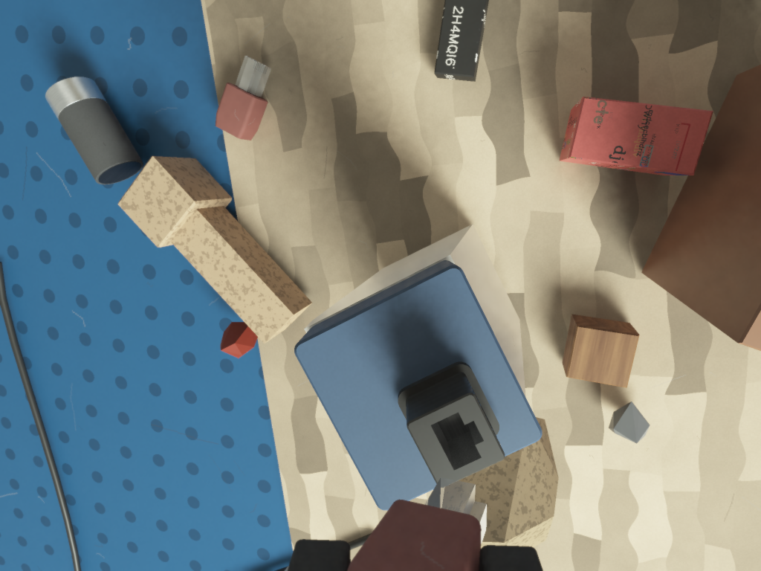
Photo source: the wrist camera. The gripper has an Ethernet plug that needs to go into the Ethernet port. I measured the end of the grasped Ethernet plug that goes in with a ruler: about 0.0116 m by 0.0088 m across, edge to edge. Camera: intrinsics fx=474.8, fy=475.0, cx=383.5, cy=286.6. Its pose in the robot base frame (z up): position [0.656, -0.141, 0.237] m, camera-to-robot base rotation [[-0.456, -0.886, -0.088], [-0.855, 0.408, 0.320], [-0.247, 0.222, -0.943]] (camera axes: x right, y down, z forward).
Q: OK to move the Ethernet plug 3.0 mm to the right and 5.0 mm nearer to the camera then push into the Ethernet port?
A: Not yet. Tilt the Ethernet plug's back end 20° to the right and 7° further from the camera, pivoting on its tip. Roll it 27° anticlockwise, as seen from its back end. Then make that move, and push it straight in.

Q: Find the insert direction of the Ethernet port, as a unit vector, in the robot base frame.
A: [0.00, 0.24, -0.97]

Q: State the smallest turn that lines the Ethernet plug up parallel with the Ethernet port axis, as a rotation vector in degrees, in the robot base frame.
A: [18, -10, -3]

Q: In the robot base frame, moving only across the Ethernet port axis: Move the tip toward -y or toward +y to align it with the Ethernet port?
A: -y

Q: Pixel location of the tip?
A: (457, 509)

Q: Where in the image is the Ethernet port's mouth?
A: (456, 441)

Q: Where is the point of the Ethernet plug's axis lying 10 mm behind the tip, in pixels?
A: (443, 539)

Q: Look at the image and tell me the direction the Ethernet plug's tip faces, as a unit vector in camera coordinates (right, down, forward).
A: [0.38, -0.08, 0.92]

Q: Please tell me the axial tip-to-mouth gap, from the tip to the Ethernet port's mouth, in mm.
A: 17.2

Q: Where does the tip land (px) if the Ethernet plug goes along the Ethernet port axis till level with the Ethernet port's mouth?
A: (448, 465)

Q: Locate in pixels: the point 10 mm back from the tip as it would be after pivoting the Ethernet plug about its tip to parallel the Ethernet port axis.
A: (464, 543)
